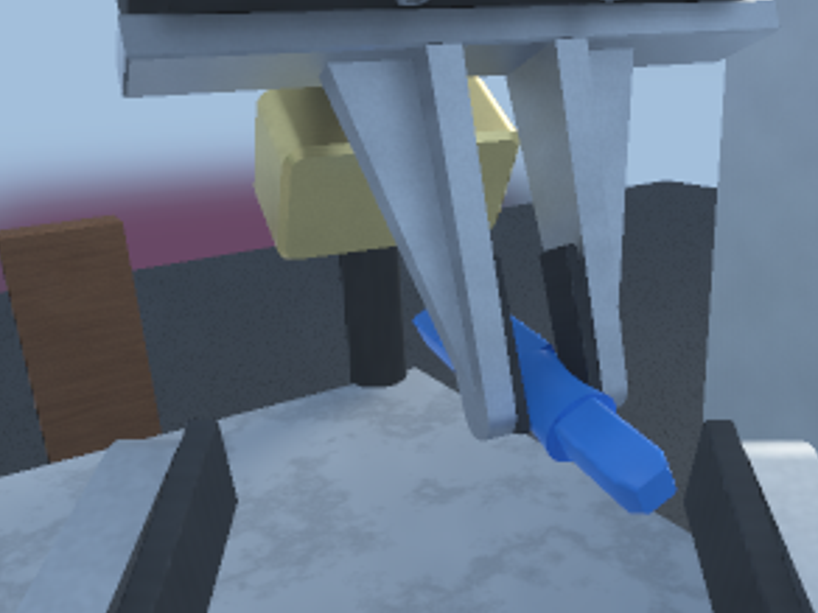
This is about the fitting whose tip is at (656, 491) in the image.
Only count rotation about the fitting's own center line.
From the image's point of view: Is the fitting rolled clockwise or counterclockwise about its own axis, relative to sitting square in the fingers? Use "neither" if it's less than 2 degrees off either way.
Counterclockwise
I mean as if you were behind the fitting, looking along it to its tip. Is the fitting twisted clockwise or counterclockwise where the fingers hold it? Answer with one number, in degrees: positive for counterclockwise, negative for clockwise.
-27
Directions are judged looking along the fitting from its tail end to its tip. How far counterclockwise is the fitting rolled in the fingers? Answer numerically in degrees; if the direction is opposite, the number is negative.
-27
